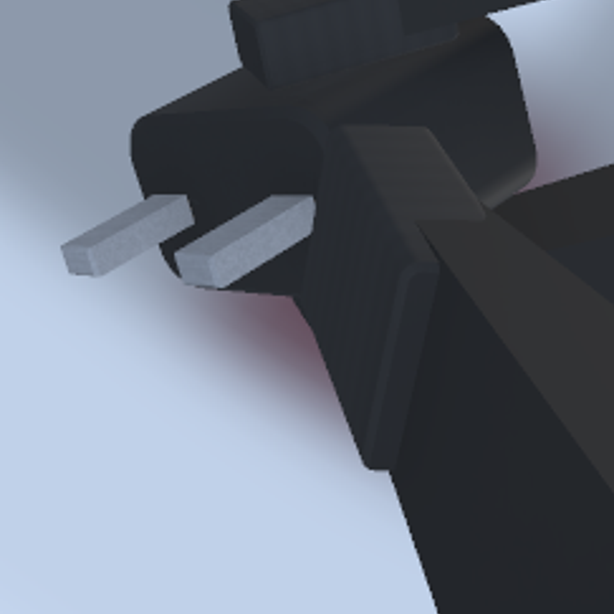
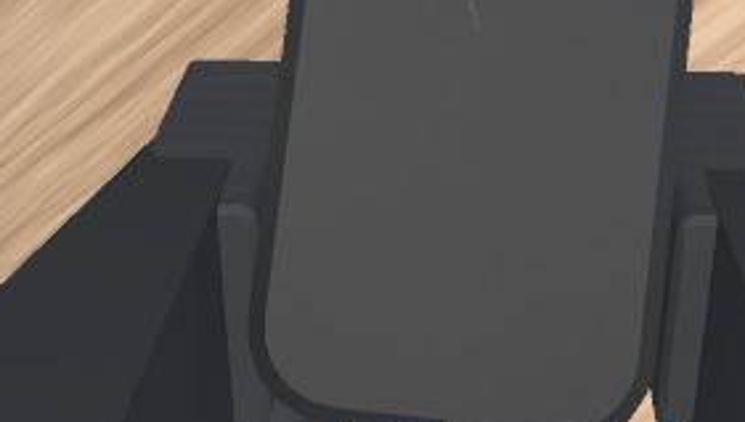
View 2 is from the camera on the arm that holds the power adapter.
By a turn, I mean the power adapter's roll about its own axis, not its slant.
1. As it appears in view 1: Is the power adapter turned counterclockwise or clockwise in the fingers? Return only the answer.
Counterclockwise
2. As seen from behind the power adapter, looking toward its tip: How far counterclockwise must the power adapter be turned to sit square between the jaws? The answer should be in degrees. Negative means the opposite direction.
5
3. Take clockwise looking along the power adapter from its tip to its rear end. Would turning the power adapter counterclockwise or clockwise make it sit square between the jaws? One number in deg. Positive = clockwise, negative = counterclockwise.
5
